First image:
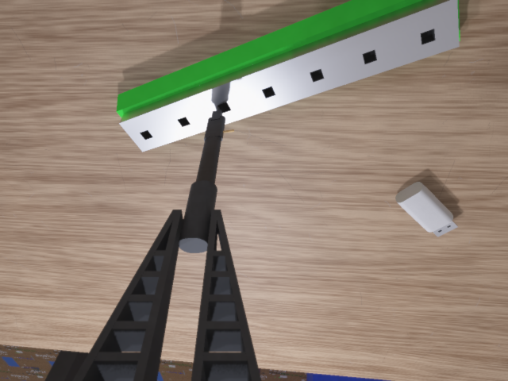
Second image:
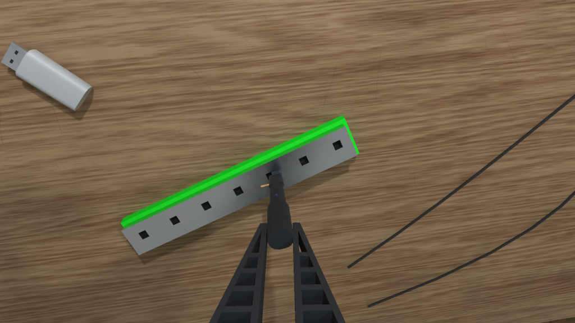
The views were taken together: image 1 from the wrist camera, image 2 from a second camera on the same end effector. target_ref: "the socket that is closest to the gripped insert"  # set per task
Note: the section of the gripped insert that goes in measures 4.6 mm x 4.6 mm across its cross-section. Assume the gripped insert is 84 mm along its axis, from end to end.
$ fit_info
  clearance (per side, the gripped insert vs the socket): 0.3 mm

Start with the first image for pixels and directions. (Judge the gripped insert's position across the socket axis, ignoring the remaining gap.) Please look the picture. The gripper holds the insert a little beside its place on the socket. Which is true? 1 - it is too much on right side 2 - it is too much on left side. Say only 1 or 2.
2
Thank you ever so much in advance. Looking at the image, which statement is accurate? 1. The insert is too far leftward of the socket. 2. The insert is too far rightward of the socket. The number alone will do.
1
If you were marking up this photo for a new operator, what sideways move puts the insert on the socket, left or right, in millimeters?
Right, 2.8 mm
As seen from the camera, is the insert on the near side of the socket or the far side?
far
